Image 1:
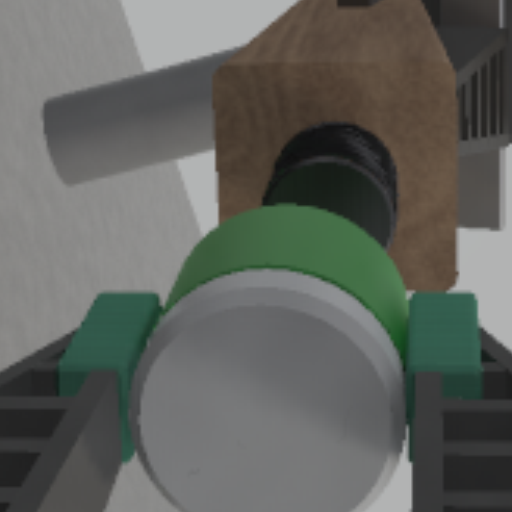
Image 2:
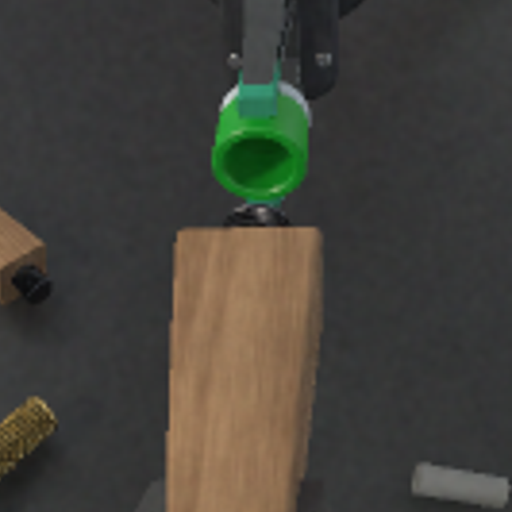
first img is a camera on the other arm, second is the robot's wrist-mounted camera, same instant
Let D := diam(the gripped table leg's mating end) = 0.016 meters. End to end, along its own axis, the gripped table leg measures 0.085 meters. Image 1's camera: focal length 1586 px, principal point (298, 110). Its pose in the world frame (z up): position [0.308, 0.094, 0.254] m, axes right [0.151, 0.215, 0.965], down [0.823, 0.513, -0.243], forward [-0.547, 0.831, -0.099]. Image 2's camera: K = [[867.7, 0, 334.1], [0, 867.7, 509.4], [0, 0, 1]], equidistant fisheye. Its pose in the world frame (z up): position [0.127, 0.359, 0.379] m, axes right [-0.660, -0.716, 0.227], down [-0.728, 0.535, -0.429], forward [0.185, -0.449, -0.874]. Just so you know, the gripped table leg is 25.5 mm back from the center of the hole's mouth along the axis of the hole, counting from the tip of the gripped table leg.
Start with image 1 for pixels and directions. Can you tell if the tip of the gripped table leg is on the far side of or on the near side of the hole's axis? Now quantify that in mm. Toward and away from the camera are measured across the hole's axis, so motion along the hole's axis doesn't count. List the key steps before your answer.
Image 1: tip at (327, 222), hole at (290, 317)
Image 2: tip at (256, 227), hole at (259, 166)
Let g be the gap along the axis, d the offset away from image 1's camera, and s the offset to the right in image 1
s ≈ 1.7 mm
In image 1 it looks 11.4 mm out along the axis: 0.38 g - 0.92 d + 0.01 s = 11.4
In image 2 it looks 14.2 mm out along the axis: 0.63 g + 0.29 d - 0.72 s = 14.2
Solving: g = 25.4 mm, d = -1.9 mm
So: 1.9 mm to the near side
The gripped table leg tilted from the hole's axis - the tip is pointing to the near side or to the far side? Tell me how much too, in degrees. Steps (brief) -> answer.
Tip at (327, 222)
50 mm back along its center line: (350, 109)
If it were straight, that would be at (350, 113)
The difference has a component of 3.8 px to the near side
At about 6.7 px/mm, that's 3.8 / 6.7 = 0.6 mm
Its rear end leans asin(0.6 / 50) = 1° that way, so its tip points to the far side
So: 1 deg to the far side
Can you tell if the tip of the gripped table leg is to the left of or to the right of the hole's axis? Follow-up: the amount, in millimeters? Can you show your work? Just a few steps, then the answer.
Tip at (327, 222), hole at (290, 317)
Gap along the axis ≈ 25.5 mm
Pushed straight in, it lands at (310, 304)
Its miss has a component of 17.2 px right
Scale that way ≈ 10.13 px/mm
Offset = 17.2 / 10.13 = 1.7 mm
So: 1.7 mm right
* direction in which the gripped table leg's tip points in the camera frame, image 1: [-0.08, 0.26, -0.96]
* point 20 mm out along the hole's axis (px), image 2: (253, 218)
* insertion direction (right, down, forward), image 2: [0.01, -0.88, 0.48]
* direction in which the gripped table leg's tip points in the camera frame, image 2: [0.00, -0.88, 0.48]
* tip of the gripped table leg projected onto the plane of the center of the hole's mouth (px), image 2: (264, 159)
